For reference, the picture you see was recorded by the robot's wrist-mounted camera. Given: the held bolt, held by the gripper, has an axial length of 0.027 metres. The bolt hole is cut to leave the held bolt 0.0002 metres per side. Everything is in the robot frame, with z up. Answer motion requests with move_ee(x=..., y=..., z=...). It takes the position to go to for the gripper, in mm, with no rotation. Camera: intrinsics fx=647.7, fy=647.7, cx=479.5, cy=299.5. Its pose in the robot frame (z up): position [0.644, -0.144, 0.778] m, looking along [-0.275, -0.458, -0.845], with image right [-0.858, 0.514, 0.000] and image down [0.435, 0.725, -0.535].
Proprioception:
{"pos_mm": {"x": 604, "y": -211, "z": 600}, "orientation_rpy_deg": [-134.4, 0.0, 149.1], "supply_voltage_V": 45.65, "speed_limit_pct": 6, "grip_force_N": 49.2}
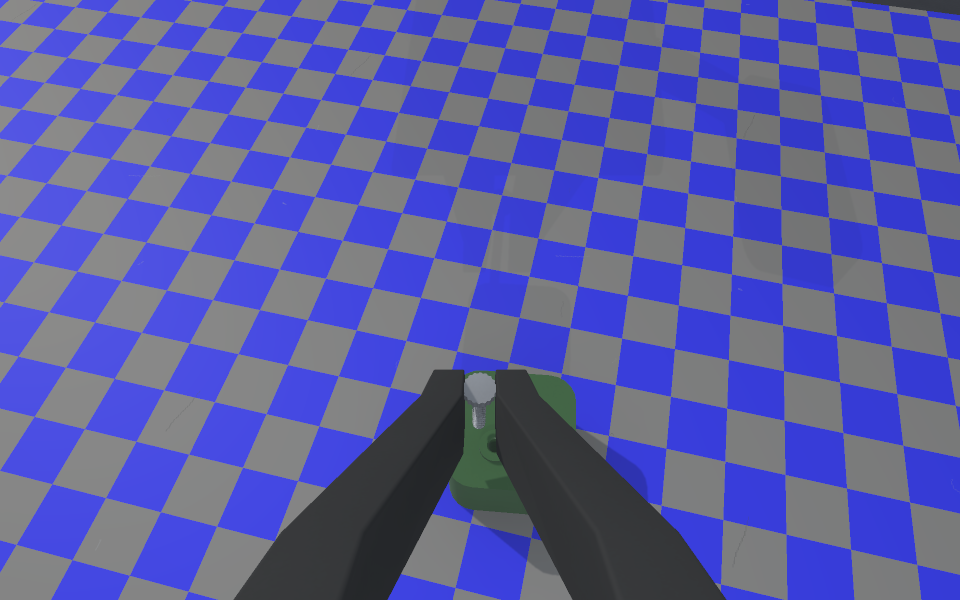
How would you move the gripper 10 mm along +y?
move_ee(x=604, y=-201, z=600)
